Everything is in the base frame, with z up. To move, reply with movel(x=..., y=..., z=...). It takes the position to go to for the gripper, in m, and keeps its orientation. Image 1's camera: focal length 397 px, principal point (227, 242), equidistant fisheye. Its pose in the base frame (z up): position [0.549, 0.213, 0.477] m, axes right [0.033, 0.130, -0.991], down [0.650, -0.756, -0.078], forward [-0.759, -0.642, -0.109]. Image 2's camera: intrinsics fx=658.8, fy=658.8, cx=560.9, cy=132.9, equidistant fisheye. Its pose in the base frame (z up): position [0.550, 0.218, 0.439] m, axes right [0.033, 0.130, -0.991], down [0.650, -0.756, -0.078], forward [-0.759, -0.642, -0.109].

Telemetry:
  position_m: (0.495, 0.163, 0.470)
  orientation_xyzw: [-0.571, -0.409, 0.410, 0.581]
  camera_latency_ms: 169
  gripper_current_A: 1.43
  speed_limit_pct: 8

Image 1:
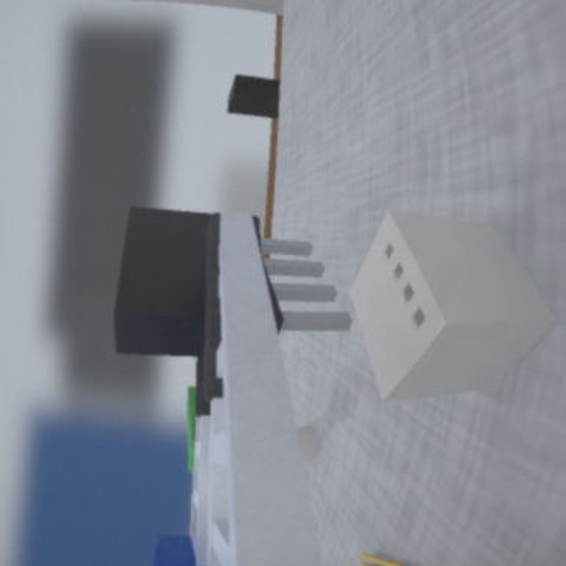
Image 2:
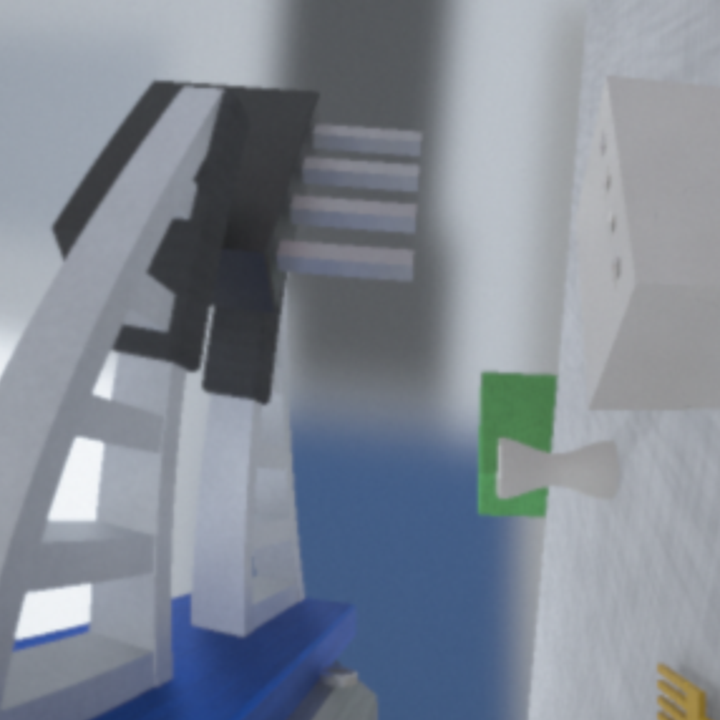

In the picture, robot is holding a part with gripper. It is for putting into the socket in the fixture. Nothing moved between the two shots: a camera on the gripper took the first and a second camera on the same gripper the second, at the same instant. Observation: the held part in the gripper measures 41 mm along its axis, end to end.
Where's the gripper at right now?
(0.495, 0.163, 0.470)
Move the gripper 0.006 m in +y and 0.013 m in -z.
movel(x=0.495, y=0.169, z=0.457)
